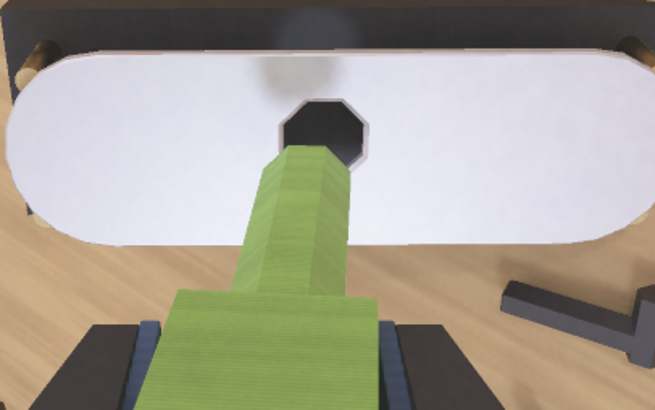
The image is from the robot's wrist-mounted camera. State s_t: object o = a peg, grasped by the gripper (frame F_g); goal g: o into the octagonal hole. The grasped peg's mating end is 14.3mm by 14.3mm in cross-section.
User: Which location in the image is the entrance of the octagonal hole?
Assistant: (323, 141)
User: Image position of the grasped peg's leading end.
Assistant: (307, 184)
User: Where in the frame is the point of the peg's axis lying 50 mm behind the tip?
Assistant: (282, 343)
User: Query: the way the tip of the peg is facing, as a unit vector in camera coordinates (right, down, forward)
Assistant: [0.09, -0.44, 0.89]
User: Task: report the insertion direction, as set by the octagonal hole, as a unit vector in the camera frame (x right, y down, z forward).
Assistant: [0.00, -0.48, 0.88]
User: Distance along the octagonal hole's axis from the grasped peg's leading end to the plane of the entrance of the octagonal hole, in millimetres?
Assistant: 18.8 mm
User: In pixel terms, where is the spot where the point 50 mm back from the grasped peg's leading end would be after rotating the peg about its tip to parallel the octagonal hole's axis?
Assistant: (320, 357)
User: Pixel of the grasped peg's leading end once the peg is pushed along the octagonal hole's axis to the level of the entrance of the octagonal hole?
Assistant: (303, 141)
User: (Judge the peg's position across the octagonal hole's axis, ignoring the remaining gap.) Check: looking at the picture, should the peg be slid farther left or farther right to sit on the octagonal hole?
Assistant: Farther right
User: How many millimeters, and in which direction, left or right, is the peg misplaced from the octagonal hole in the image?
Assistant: 3.6 mm, left
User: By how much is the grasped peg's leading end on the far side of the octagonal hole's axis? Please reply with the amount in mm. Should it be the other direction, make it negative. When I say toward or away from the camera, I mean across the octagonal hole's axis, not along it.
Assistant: -0.5
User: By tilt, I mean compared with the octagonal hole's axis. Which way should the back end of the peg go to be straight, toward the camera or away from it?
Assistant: Away from the camera, by 3°.
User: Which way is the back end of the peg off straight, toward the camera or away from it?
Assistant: Toward the camera, by 3°.
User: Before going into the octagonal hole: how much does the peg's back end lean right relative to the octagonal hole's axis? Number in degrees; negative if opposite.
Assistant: -5
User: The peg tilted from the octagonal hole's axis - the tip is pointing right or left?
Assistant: Right
